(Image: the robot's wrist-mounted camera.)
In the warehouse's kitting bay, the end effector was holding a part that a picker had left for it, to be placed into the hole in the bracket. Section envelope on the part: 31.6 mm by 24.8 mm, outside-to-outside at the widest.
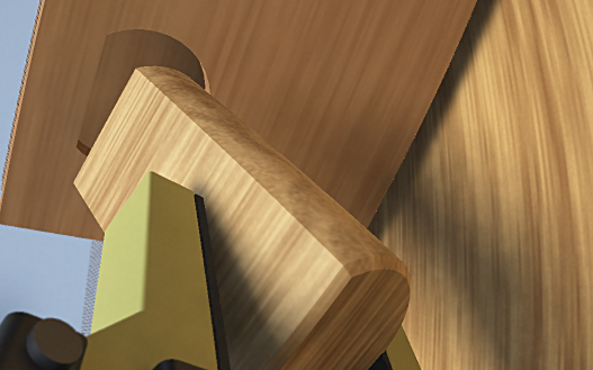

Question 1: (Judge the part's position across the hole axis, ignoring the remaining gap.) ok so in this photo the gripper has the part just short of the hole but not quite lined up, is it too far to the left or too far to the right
too far to the left

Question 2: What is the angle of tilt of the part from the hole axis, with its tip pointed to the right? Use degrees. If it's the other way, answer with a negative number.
-16

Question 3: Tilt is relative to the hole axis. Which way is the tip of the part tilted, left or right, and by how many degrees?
Left, 16 degrees

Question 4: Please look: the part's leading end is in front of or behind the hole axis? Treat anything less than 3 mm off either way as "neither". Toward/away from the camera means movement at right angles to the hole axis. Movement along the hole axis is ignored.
neither

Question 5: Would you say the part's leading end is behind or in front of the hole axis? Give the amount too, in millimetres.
2.1 mm behind

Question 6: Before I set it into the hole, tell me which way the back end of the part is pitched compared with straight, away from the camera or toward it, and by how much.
Away from the camera by 7°

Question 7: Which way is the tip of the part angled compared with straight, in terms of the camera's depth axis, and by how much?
Toward the camera, 7°

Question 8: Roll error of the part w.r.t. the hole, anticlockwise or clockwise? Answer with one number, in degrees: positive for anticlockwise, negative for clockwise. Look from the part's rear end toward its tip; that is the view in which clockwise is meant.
-15

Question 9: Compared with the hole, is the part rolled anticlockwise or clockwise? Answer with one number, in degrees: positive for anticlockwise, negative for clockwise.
-15
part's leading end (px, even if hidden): (137, 137)
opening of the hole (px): (134, 102)
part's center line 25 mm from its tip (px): (197, 205)
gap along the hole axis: 11.7 mm
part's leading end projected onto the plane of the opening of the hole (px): (131, 112)
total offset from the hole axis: 2.4 mm
